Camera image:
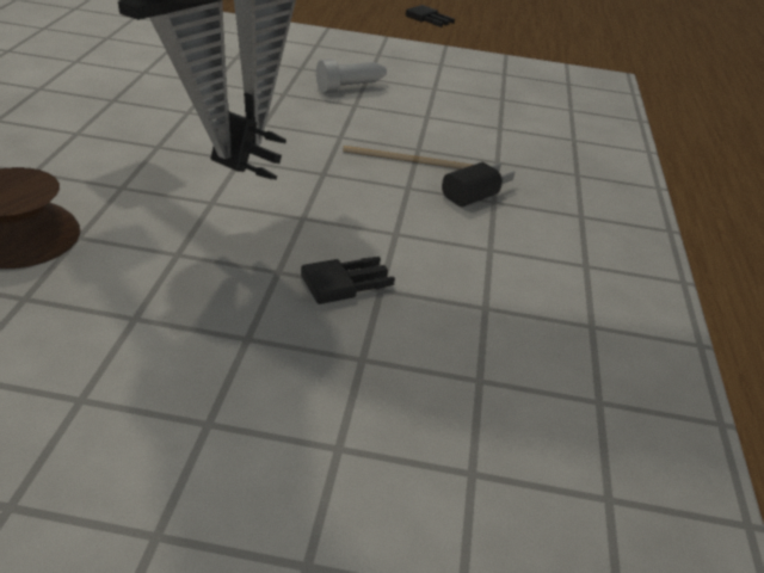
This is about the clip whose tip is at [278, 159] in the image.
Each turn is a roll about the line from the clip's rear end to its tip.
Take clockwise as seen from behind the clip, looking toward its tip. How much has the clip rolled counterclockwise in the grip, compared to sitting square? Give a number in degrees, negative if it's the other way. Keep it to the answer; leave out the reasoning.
+24
